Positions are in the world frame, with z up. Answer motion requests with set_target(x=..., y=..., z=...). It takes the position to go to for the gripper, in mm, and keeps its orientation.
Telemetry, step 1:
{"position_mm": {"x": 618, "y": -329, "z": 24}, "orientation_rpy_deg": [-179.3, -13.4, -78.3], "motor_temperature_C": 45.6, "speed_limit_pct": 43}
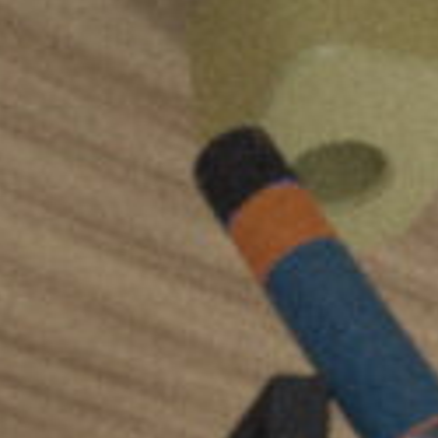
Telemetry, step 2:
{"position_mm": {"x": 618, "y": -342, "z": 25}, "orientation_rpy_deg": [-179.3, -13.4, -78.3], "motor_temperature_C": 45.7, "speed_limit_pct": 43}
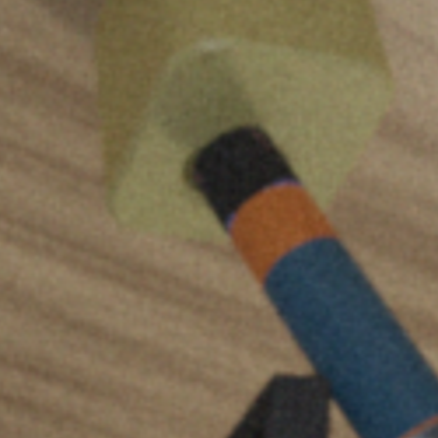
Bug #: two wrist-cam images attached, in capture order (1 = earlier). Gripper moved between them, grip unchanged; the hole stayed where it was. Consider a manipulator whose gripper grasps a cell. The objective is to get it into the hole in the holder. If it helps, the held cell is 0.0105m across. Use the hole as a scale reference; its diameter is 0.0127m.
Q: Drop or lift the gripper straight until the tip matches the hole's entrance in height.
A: set_target(x=618, y=-342, z=22)

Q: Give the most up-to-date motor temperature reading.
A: 45.7 C

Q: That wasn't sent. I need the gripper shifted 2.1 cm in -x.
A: set_target(x=597, y=-342, z=25)
